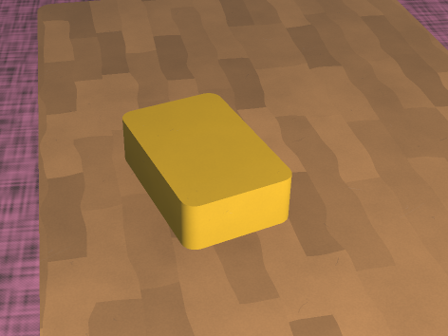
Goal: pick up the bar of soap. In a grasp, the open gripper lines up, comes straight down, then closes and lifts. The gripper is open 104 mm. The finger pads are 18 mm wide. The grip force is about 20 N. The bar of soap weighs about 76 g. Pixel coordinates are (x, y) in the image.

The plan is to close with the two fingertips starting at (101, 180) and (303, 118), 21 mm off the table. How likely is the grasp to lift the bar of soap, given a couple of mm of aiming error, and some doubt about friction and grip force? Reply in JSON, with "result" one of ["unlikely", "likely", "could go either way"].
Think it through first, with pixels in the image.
Way in: clear.
The fingers overlap it by 3 mm from their tips.
Width at the pads: 51 mm
Once gripped, the pads press on it head-on.
Weight: about 76 g
Center of mass: (202, 164), 1 mm horizontally from the middle of where it's gripped
The pads can hold that.
Answer: {"result": "likely"}
